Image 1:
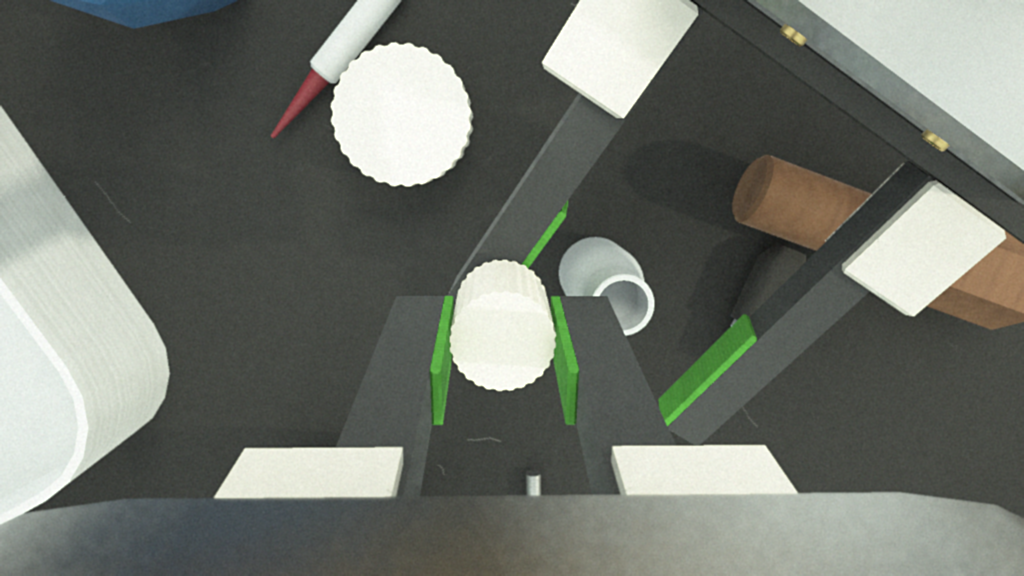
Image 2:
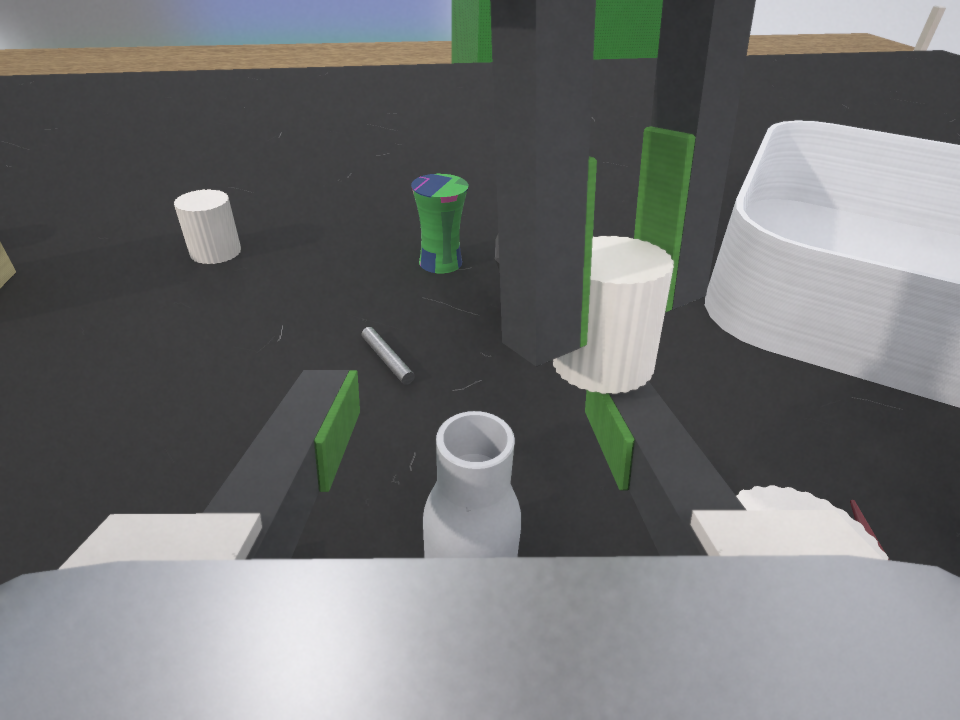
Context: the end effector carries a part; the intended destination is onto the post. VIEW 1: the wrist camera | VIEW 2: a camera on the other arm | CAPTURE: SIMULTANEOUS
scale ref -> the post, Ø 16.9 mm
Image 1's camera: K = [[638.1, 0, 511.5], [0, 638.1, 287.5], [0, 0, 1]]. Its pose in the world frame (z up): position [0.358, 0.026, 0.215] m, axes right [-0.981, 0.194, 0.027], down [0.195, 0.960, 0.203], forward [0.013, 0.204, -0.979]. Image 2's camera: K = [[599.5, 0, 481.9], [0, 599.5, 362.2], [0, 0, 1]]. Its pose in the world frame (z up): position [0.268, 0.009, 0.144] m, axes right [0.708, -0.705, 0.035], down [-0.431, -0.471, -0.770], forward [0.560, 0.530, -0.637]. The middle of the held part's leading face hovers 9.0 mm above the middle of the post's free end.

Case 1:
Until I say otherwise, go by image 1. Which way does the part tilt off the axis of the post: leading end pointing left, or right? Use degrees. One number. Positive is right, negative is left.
0
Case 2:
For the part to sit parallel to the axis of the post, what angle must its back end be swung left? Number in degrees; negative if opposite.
0
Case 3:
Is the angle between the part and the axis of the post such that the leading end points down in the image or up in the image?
Up
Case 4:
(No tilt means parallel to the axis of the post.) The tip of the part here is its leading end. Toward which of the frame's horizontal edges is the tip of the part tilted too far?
Toward the top edge
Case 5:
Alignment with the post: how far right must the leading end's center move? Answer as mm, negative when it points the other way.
+32
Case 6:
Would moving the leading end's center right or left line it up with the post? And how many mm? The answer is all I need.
32 mm right
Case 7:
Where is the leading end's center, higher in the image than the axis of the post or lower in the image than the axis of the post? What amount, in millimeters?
3 mm higher
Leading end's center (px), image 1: (501, 303)
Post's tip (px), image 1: (622, 305)
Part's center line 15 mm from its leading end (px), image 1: (502, 324)
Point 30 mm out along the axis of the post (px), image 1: (649, 336)
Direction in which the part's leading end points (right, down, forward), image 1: [-0.02, -0.29, 0.96]
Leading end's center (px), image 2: (602, 363)
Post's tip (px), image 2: (475, 437)
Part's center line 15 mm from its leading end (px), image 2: (609, 305)
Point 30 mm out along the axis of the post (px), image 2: (480, 324)
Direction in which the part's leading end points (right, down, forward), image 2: [0.01, 0.82, 0.57]
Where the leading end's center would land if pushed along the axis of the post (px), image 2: (596, 392)
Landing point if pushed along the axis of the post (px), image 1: (501, 295)
